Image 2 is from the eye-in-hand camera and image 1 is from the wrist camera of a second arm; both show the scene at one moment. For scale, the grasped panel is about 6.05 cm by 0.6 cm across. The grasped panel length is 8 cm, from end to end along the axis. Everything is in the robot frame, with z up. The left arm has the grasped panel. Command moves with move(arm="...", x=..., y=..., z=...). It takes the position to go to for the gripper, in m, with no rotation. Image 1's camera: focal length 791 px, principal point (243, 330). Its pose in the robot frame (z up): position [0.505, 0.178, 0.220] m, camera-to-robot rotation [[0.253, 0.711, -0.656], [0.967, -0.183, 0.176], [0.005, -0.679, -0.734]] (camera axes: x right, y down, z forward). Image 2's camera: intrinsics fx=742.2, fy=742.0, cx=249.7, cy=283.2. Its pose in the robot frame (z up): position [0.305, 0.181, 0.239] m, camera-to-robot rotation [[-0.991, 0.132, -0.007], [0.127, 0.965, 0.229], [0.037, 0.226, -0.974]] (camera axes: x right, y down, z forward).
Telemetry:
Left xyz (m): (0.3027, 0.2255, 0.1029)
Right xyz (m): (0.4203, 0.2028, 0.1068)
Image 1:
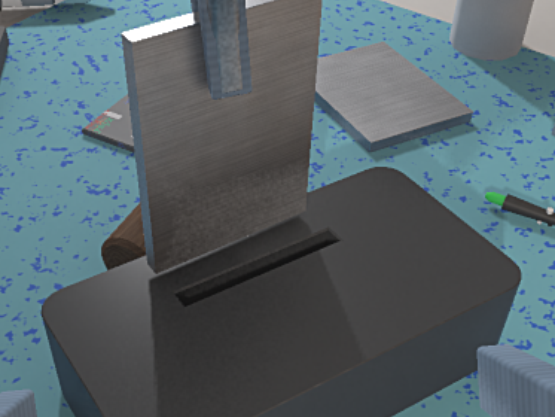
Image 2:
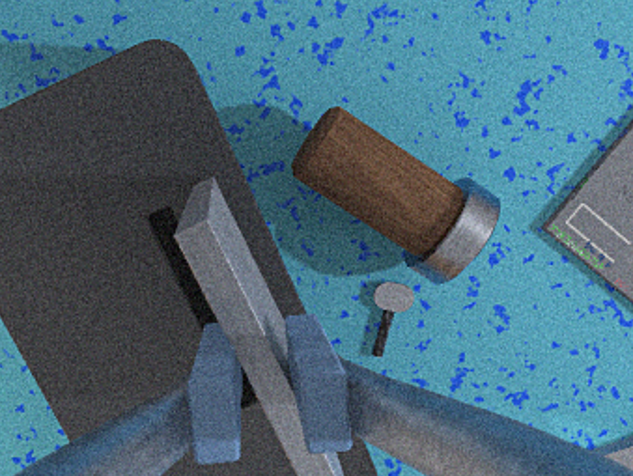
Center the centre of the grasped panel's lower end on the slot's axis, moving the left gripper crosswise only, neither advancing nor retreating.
move(arm="left", x=0.3163, y=0.2329, z=0.1029)
